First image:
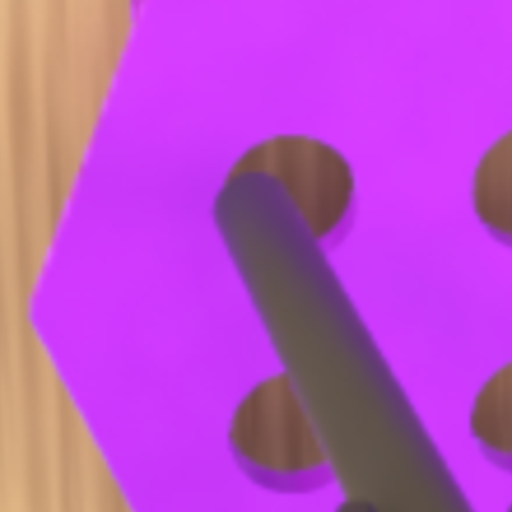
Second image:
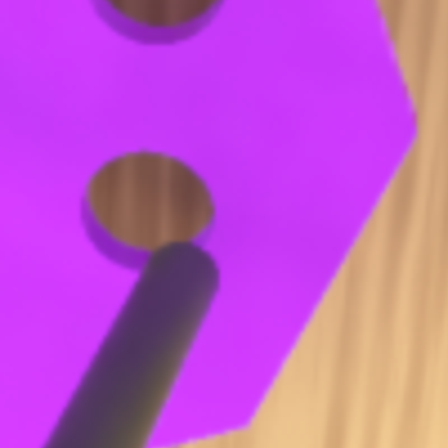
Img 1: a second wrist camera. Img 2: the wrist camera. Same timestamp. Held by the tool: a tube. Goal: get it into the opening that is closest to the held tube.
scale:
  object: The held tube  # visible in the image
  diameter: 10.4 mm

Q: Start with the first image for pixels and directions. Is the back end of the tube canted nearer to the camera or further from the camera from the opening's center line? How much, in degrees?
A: Further, 5°
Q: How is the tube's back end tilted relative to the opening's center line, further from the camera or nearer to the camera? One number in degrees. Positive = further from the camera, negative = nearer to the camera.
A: 5
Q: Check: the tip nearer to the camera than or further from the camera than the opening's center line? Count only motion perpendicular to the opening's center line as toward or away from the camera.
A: Nearer
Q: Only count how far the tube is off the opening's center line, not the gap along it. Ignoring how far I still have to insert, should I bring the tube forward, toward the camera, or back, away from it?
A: I should bring it back.
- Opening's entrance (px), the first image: (290,201)
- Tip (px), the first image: (252,209)
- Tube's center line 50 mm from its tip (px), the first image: (343,381)
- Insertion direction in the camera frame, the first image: [-0.17, -0.29, 0.94]
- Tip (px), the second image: (182,276)
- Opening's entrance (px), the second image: (147,212)
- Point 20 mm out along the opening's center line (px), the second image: (132,278)
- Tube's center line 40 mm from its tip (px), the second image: (115,407)
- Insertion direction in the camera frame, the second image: [0.17, -0.44, 0.88]
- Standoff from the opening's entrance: 12.3 mm
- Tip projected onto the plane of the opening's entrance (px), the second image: (189,236)
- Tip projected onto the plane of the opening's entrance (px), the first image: (245,181)
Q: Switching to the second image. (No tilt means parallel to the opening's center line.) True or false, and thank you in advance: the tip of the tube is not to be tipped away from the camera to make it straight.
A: True
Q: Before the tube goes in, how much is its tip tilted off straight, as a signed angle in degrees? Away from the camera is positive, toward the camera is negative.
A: +3°
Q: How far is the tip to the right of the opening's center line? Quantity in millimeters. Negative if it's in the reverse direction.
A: 6.5
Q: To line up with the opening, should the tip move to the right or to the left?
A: Left
